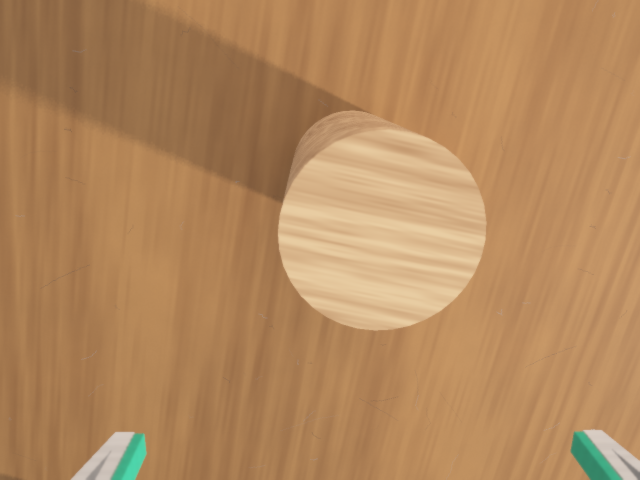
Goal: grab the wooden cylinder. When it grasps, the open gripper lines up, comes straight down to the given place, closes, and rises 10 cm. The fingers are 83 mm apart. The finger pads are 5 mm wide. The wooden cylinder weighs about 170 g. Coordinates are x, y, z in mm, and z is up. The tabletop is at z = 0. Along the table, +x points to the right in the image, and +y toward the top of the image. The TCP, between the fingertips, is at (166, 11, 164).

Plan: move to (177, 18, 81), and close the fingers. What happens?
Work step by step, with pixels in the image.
Open fingertips: (249, 265) and (487, 266)
Their height above the table: 81 mm
Way in: clear.
The fingers overlap it by 33 mm from their tips.
They meet a corner or a slope.
That's too steep for friction to hold.
Answer: It slips out as the fingers close.
